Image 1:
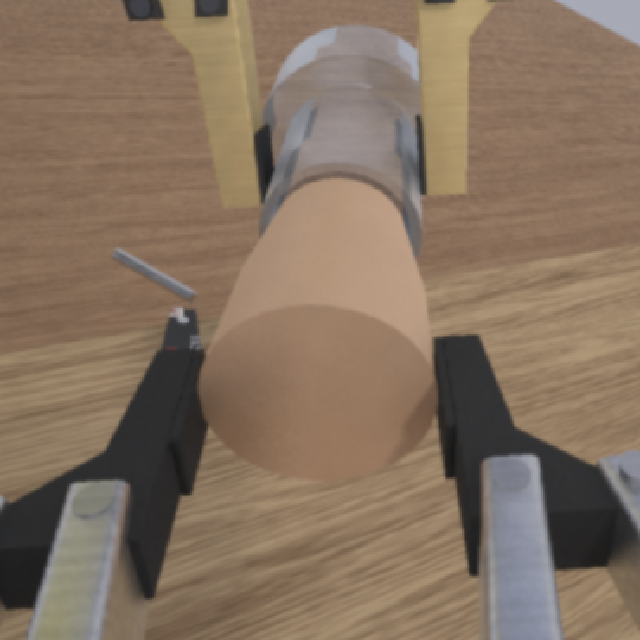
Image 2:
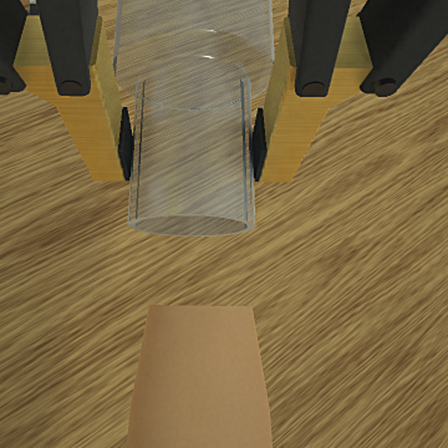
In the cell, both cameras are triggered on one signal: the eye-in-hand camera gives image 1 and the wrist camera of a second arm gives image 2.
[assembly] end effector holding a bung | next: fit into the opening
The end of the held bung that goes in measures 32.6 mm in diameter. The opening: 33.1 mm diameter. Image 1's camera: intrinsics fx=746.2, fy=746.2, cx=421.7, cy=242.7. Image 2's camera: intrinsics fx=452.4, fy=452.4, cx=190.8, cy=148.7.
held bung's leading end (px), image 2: (200, 305)
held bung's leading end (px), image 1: (339, 236)
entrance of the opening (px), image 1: (341, 235)
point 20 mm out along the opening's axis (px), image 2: (190, 298)
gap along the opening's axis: 0.0221 m
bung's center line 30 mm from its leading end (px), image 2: (199, 444)
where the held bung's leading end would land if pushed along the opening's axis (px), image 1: (346, 185)
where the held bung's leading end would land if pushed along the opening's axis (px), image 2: (200, 218)
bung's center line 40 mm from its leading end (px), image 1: (322, 375)
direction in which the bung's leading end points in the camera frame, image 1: [-0.03, -0.53, 0.85]
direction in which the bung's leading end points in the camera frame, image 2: [0.01, -0.94, 0.33]
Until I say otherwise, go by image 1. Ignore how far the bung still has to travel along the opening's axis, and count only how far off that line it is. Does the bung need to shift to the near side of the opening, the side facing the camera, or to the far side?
far
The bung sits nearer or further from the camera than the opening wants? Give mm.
Nearer, 13.2 mm.
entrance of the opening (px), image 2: (191, 226)
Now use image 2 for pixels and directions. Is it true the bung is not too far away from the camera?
Yes
